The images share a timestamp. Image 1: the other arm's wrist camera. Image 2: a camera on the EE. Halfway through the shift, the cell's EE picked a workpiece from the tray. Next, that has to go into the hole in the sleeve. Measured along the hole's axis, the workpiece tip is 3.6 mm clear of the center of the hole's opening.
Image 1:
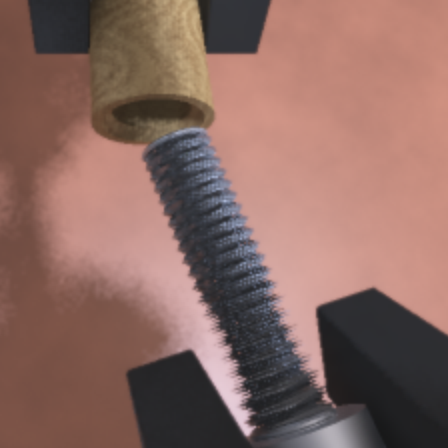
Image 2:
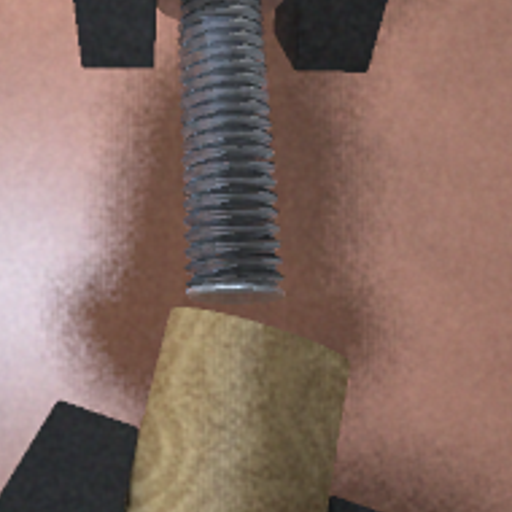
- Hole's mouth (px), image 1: (152, 121)
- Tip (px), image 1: (173, 143)
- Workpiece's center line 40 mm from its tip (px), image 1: (291, 418)
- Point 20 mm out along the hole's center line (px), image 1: (163, 244)
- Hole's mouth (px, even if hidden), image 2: (257, 337)
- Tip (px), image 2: (235, 298)
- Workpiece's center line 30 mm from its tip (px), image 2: (222, 66)
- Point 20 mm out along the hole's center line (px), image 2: (291, 177)
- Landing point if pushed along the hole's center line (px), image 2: (228, 329)
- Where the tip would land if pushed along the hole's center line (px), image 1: (171, 123)
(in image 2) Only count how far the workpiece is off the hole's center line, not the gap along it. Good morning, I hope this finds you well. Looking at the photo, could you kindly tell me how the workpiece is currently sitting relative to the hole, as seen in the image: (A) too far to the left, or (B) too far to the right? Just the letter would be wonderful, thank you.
A
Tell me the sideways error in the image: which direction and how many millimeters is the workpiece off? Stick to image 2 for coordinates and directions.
Left, 3.4 mm
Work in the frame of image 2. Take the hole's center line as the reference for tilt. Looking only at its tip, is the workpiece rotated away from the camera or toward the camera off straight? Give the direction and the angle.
Away from the camera, 3.0°
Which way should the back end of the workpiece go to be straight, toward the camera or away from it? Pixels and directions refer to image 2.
Away from the camera, by 3.0°.
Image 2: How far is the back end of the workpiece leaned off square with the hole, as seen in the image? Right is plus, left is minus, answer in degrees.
-15.9°
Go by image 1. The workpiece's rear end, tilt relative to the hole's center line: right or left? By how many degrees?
Right, 16.0°
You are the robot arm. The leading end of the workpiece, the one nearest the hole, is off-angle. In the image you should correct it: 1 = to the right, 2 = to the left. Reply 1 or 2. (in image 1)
1
